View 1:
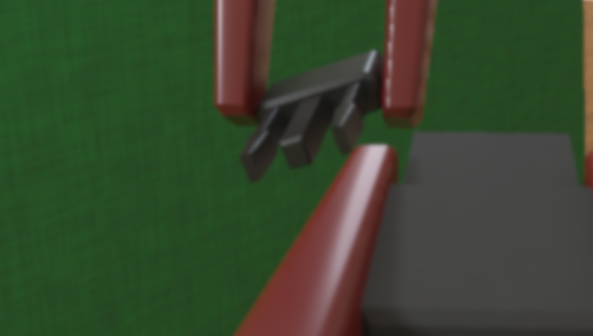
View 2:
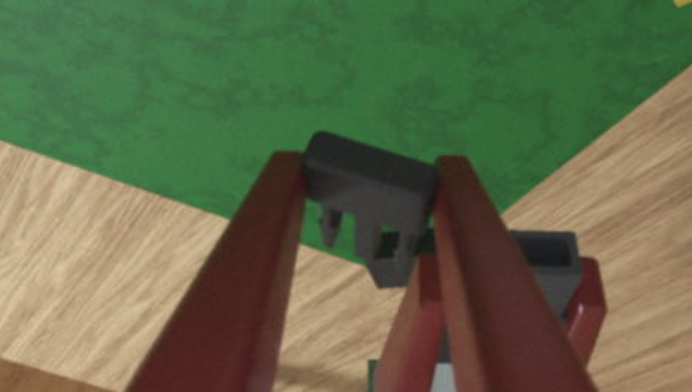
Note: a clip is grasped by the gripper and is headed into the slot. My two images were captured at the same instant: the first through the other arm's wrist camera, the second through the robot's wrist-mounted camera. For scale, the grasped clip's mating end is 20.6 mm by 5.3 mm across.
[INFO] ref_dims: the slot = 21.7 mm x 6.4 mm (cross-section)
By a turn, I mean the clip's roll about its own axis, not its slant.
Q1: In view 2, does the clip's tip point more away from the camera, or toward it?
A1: Away
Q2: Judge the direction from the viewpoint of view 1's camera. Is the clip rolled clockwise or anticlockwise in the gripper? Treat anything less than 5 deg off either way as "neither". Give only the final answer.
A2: Anticlockwise
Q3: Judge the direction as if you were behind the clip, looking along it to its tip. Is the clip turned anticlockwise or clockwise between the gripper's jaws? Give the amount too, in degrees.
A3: 18.7 deg clockwise
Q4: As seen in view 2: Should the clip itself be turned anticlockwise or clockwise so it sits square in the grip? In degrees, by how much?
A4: 18.7 deg anticlockwise
